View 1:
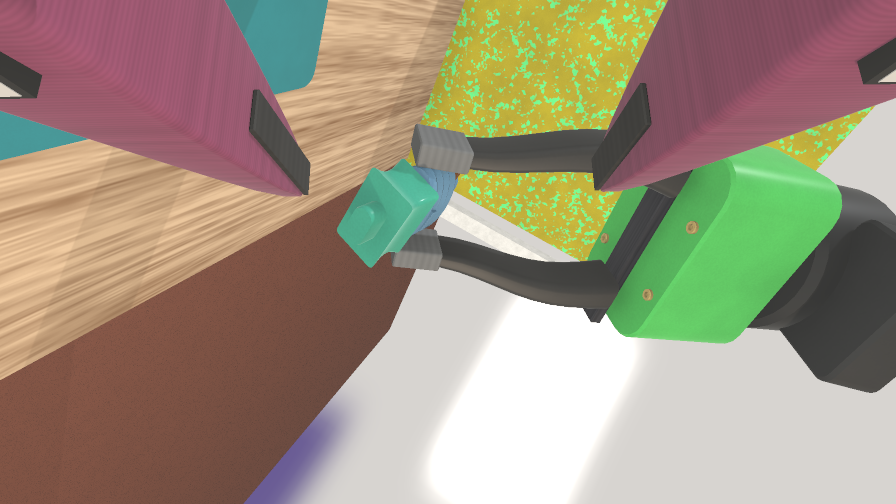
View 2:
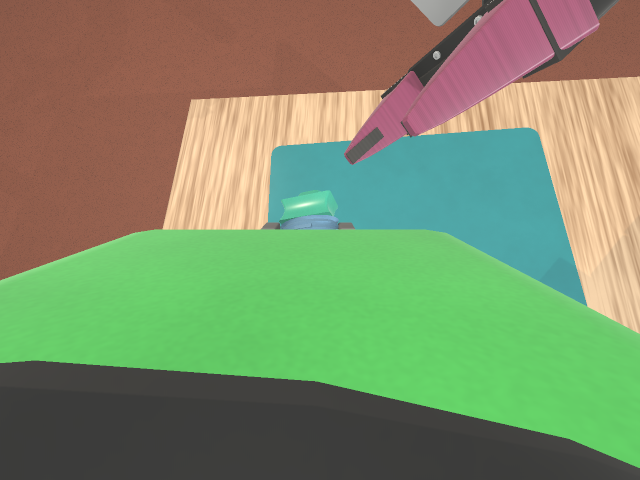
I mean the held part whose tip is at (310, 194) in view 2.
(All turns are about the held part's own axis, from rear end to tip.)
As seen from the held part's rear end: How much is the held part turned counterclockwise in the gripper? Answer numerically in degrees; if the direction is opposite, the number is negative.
19
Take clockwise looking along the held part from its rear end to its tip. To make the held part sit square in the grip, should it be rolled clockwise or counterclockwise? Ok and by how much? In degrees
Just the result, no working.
19° clockwise
